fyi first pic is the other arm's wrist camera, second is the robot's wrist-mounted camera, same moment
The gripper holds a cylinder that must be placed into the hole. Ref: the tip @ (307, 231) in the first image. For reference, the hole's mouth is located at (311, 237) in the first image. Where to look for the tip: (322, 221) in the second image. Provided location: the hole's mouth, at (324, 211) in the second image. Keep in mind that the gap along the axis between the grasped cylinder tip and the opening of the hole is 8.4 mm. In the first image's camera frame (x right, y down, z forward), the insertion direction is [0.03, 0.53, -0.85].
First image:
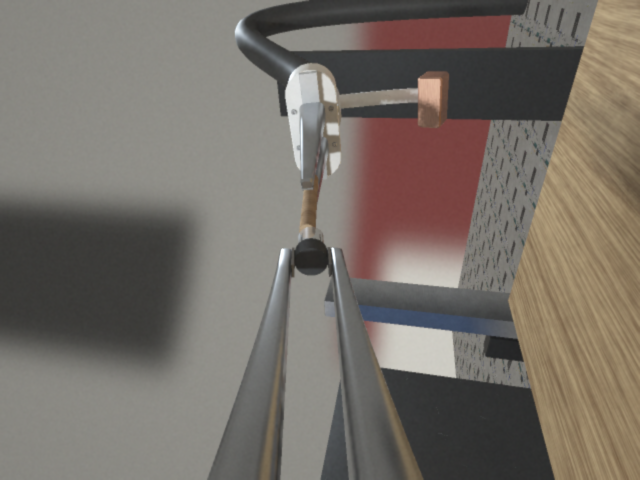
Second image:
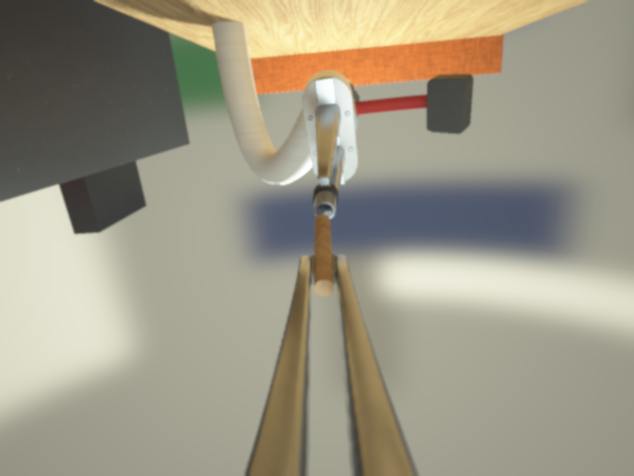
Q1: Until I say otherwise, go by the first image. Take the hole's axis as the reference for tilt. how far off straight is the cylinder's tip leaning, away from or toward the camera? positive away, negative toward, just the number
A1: +4°
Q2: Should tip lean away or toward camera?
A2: toward
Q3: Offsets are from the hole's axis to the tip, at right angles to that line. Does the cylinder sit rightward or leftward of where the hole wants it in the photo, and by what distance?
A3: Leftward, 2.0 mm
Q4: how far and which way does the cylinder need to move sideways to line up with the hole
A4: 2.0 mm right
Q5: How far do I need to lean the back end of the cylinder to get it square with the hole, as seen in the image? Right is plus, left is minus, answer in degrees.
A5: -3°
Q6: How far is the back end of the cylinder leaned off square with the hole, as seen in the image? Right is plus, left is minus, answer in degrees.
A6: 3°
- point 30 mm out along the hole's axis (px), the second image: (322, 237)
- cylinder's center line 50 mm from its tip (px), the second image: (323, 268)
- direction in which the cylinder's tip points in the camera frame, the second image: [-0.01, -0.51, 0.86]
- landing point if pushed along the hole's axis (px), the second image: (322, 214)
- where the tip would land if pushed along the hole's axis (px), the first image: (307, 239)
